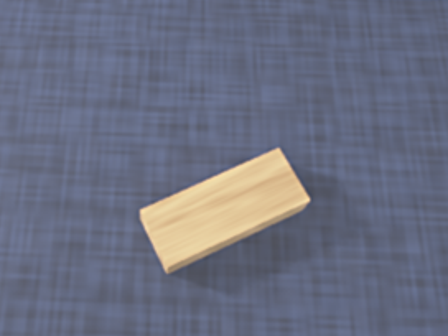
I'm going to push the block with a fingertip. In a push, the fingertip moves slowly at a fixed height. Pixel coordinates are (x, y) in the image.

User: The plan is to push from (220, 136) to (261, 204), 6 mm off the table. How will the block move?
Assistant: It slides, and turns clockwise by about 35° (seen from above).
